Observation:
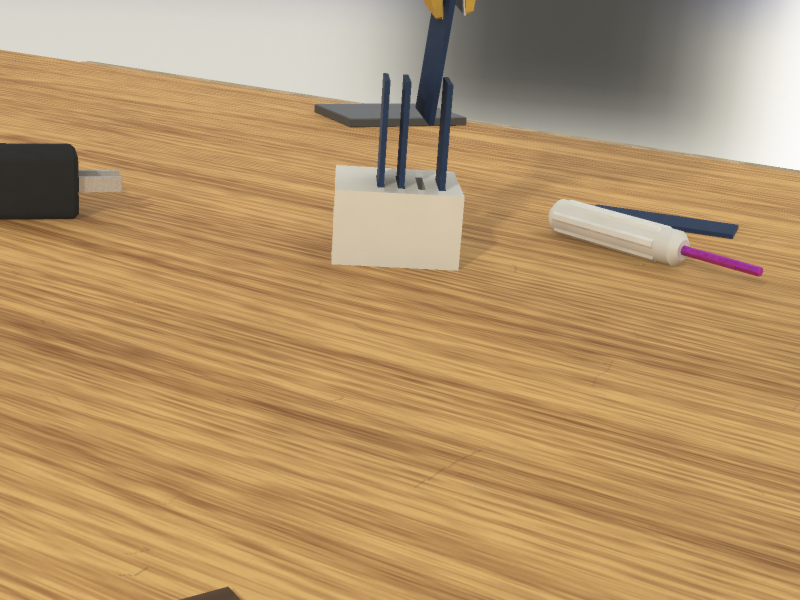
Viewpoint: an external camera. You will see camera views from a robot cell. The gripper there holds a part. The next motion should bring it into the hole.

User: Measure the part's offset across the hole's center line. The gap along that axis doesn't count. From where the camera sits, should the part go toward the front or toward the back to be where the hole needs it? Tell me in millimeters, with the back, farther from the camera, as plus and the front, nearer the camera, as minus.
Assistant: -6.8 mm
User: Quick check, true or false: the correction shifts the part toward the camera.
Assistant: True
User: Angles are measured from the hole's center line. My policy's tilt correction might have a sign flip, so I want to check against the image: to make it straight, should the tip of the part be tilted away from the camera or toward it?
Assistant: The tip should be tilted toward the camera.
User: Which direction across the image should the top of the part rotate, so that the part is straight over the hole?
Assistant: Left
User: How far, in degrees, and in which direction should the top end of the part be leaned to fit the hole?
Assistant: 5° to the left
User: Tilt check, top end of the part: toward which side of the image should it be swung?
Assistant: Left
